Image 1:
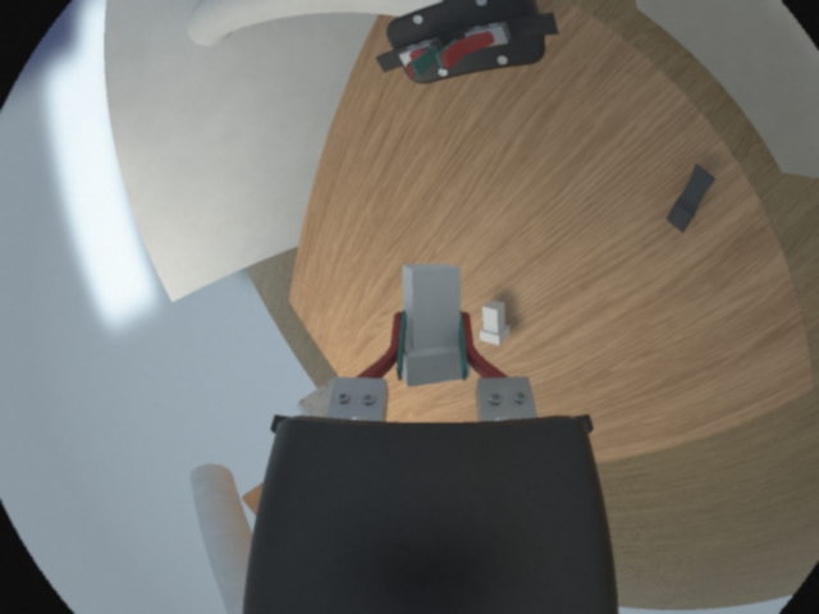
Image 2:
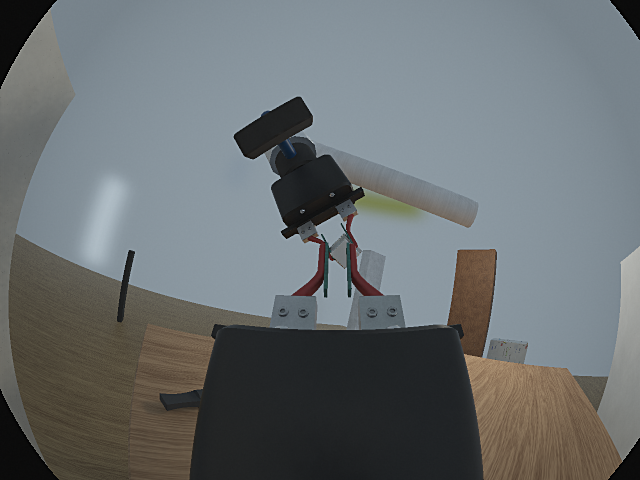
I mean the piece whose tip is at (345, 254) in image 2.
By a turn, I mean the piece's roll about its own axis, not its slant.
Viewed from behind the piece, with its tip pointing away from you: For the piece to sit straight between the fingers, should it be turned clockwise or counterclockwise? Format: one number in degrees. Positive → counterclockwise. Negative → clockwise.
+16.4
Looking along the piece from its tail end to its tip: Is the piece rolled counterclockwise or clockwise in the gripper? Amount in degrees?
Clockwise, 16.4 deg
